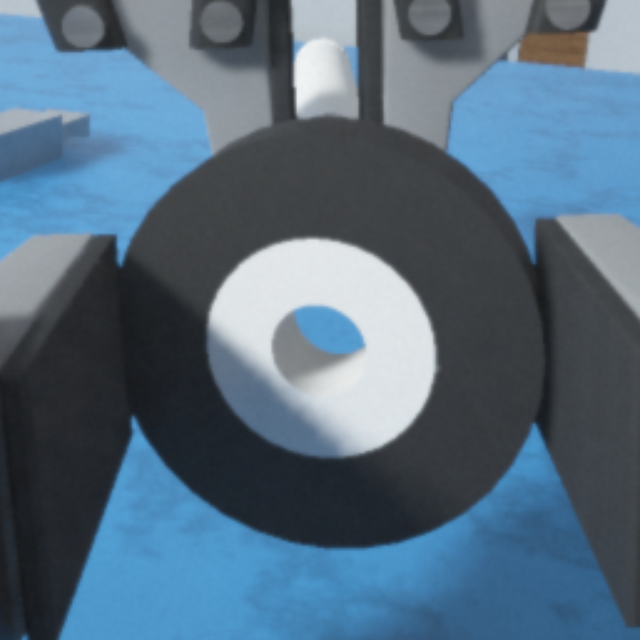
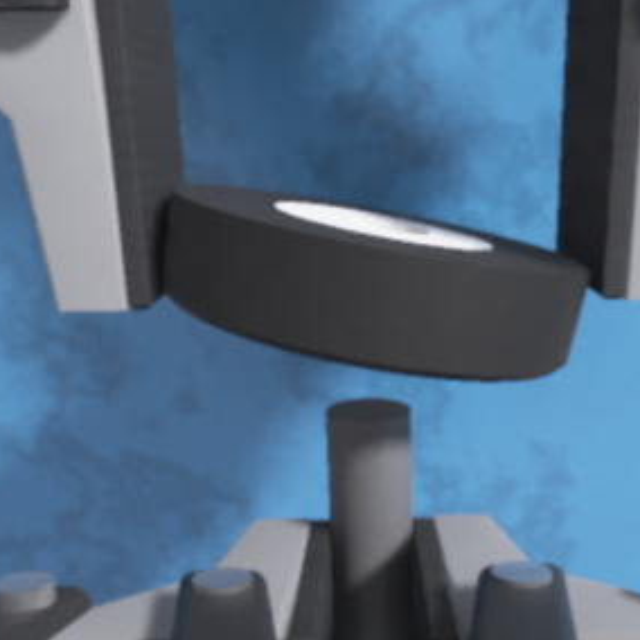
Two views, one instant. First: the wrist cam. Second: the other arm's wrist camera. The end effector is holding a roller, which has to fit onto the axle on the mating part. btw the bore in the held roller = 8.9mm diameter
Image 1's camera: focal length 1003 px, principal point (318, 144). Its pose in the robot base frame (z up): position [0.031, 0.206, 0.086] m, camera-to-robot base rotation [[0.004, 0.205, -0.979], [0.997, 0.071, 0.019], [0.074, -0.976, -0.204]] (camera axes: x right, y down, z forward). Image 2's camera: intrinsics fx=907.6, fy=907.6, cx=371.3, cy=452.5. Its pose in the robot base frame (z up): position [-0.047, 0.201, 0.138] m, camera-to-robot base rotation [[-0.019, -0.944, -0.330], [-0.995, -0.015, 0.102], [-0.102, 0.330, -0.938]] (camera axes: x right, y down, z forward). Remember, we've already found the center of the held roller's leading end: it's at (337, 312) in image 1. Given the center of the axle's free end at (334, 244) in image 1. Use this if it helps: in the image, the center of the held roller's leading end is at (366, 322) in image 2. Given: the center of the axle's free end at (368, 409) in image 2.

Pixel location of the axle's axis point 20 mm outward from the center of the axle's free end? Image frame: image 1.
(338, 314)
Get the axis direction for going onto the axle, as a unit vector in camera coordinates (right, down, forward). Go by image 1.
[0.00, -0.21, 0.98]
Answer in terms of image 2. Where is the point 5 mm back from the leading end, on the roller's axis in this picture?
(375, 272)
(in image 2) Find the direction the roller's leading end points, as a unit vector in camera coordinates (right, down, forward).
[-0.18, 0.93, 0.32]
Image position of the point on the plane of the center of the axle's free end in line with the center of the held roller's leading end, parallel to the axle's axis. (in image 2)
(368, 396)
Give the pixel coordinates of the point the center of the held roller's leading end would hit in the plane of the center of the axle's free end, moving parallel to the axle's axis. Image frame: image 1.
(335, 285)
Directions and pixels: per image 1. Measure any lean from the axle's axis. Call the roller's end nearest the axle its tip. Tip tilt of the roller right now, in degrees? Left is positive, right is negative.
-12°
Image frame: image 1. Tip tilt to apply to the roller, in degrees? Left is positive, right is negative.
+12°
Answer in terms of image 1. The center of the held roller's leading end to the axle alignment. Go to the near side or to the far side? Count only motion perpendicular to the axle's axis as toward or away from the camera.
Near side
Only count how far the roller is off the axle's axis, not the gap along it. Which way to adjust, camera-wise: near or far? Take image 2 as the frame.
Near.
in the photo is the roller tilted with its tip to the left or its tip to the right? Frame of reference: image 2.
left
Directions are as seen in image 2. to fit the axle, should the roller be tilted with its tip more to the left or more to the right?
right
